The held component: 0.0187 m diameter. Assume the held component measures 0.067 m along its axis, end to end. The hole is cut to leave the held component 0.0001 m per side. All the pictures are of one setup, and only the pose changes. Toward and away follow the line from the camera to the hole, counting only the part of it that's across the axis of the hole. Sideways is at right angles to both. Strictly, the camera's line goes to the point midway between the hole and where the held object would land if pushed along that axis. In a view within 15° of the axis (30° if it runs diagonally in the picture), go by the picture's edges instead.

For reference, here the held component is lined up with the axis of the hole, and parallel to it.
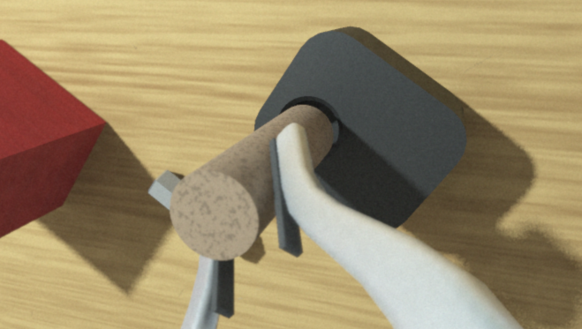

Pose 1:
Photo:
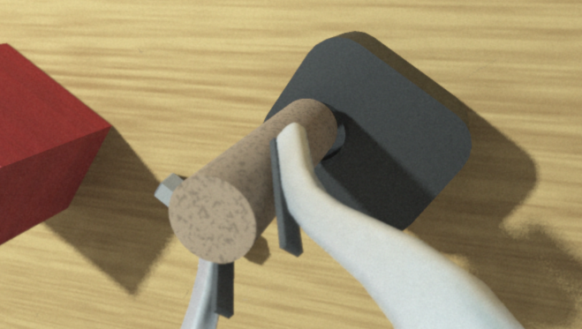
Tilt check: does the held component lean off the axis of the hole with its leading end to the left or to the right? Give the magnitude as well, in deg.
right, 2°

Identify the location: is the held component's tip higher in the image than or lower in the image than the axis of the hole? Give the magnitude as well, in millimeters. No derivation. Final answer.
higher, 4.1 mm

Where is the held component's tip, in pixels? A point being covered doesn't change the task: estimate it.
(308, 128)

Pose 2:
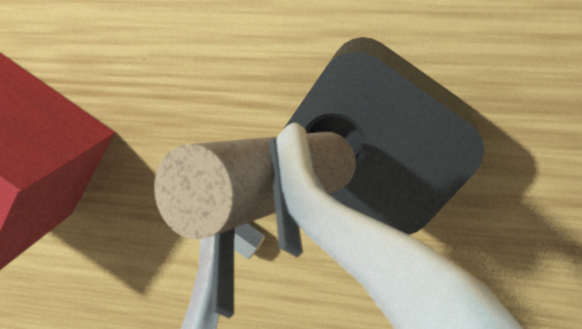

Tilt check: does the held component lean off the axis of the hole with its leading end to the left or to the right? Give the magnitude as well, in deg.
right, 20°

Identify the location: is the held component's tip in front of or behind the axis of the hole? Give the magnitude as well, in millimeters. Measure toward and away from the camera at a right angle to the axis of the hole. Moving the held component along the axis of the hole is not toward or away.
0.0 mm

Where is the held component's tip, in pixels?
(327, 162)

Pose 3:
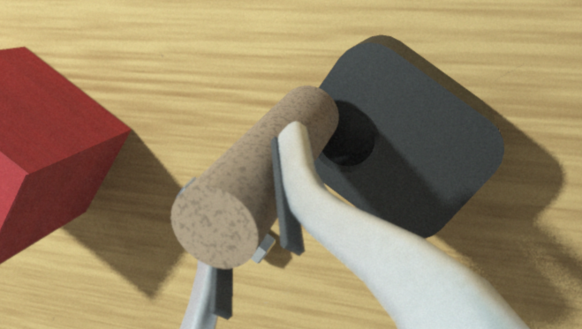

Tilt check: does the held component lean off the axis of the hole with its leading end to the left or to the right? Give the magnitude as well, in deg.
right, 2°

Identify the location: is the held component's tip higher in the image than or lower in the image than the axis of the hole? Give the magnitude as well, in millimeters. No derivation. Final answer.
higher, 9.9 mm

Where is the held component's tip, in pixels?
(309, 114)

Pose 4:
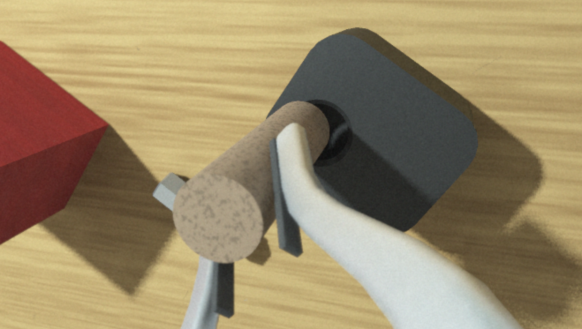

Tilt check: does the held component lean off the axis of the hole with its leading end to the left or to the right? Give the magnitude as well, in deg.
left, 1°

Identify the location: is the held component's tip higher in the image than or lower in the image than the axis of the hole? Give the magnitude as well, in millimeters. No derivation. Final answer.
higher, 2.0 mm

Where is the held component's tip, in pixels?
(300, 130)

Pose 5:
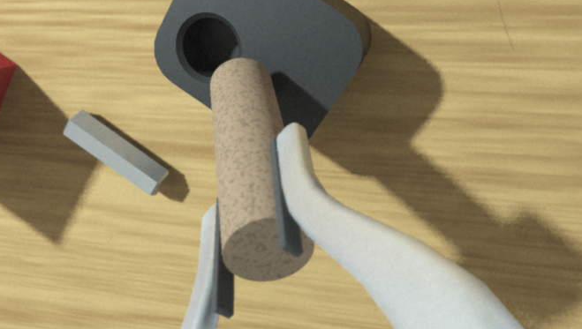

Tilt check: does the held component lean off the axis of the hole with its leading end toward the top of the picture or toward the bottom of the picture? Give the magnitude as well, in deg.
up, 26°

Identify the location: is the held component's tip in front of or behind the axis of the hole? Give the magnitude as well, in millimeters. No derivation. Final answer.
in front, 7.3 mm

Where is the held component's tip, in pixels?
(241, 85)

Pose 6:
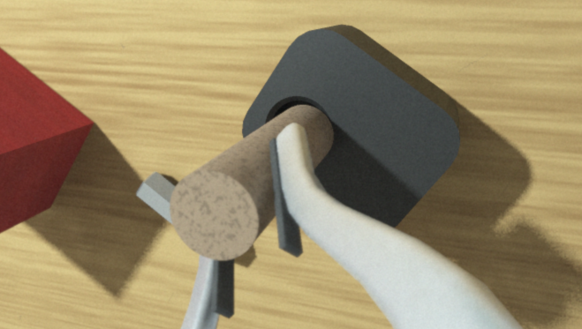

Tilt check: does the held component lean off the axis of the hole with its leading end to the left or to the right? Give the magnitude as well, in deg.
0°

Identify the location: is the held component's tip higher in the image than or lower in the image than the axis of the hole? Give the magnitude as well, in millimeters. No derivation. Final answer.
lower, 0.9 mm

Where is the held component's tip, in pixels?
(304, 134)

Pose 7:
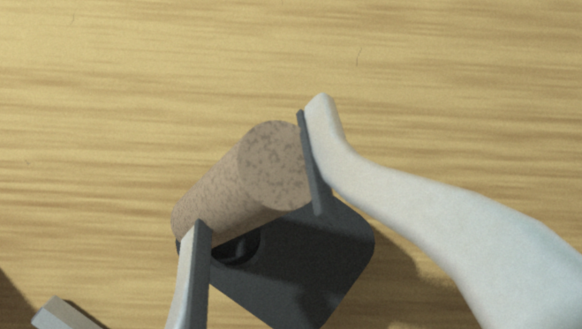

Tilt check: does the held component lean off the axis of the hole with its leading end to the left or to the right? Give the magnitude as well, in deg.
left, 21°

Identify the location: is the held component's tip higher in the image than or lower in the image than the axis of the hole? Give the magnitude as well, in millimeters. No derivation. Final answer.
higher, 7.5 mm

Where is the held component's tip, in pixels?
(200, 220)
